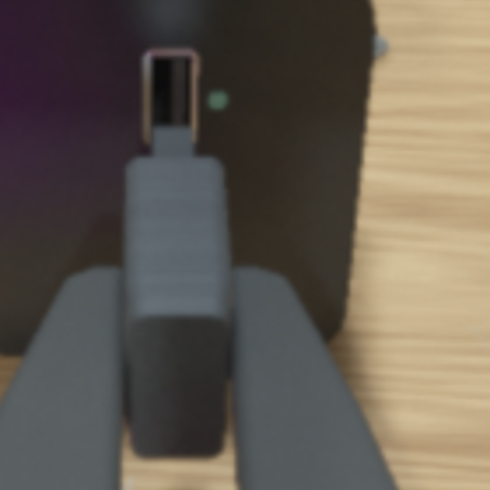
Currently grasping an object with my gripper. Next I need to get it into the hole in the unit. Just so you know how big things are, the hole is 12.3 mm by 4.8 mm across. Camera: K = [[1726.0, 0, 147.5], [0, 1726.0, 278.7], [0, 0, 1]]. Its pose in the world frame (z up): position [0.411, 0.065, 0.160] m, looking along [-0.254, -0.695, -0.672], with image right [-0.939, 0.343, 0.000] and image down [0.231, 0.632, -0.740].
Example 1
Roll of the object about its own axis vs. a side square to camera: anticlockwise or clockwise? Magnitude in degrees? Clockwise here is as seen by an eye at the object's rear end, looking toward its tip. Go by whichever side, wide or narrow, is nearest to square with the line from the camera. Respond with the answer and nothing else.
clockwise, 2 degrees
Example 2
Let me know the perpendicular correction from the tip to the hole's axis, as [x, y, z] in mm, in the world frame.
[0.1, 0.0, 2.9]
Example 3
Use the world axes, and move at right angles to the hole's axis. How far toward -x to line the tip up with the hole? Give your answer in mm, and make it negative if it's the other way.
0
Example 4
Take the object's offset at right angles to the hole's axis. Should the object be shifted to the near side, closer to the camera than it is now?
Yes
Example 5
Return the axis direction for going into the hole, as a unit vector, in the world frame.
[-0.34, -0.94, 0.00]
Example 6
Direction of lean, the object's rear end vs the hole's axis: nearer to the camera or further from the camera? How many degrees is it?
nearer, 10 degrees
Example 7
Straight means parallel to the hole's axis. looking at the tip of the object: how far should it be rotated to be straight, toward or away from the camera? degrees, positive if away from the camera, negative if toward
-10°
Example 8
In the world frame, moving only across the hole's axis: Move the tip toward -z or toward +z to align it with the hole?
+z
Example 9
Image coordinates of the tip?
(172, 175)
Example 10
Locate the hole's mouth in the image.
(170, 99)
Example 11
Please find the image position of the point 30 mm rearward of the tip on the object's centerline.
(176, 331)
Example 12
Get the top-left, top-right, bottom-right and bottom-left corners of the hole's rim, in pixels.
(149, 53), (193, 53), (191, 143), (149, 143)
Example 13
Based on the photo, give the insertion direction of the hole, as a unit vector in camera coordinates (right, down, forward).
[0.00, -0.67, 0.74]
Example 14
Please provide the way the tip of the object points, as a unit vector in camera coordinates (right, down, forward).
[0.00, -0.54, 0.84]
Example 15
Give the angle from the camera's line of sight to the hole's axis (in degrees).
36 degrees
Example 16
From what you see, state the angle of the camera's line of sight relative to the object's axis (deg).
29 degrees
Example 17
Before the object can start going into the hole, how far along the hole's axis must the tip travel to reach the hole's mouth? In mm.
10 mm
